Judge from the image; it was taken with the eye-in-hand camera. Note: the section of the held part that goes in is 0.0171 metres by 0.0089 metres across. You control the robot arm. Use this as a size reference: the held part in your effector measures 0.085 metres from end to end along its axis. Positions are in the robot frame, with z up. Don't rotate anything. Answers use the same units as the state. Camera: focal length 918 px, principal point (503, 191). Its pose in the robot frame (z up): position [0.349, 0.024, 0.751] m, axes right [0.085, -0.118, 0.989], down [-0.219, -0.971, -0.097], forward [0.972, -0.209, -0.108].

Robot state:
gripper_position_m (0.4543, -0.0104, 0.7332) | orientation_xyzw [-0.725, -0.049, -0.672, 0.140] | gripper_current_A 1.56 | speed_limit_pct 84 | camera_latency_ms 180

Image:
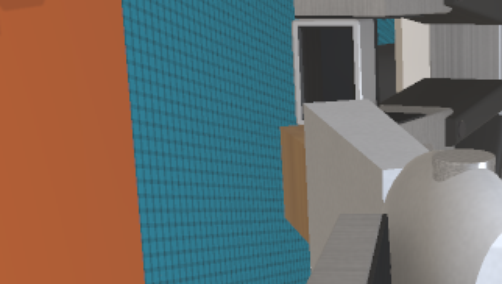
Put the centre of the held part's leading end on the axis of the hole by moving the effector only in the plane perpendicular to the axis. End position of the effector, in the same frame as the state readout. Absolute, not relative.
(0.4544, 0.0050, 0.7348)
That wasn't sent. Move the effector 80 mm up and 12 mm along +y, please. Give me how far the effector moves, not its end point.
(0.0000, 0.0120, 0.0800)
